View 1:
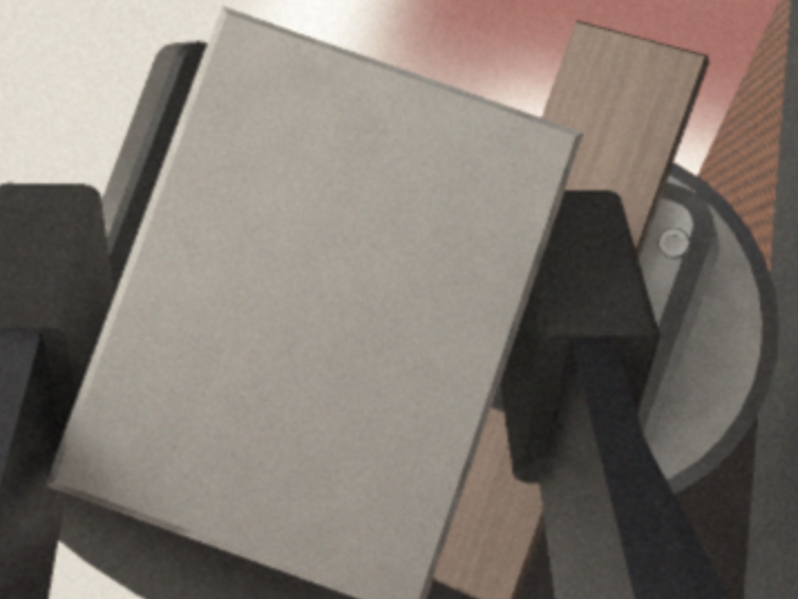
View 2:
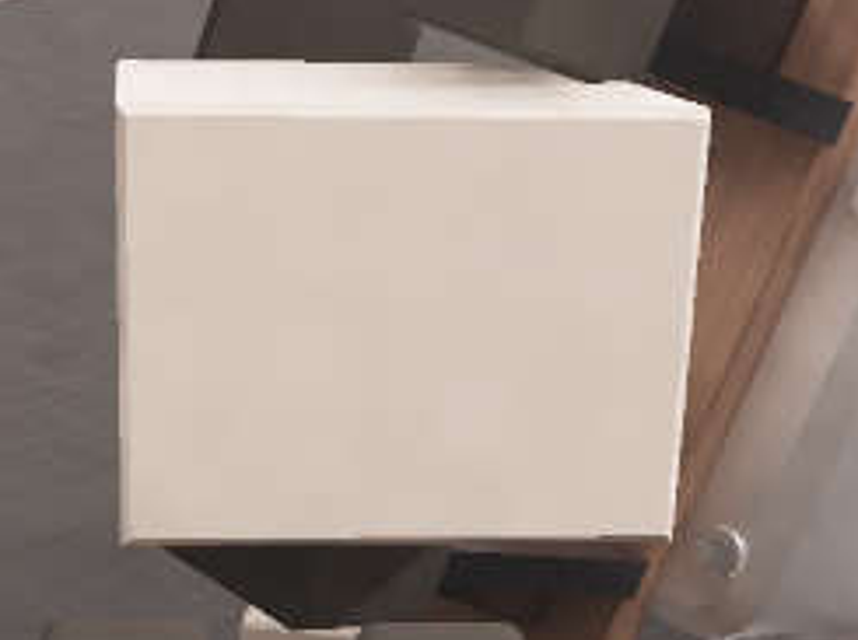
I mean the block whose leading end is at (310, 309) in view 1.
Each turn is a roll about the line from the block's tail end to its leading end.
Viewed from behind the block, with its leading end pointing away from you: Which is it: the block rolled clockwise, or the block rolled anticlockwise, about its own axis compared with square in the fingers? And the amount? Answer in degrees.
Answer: 19 deg clockwise
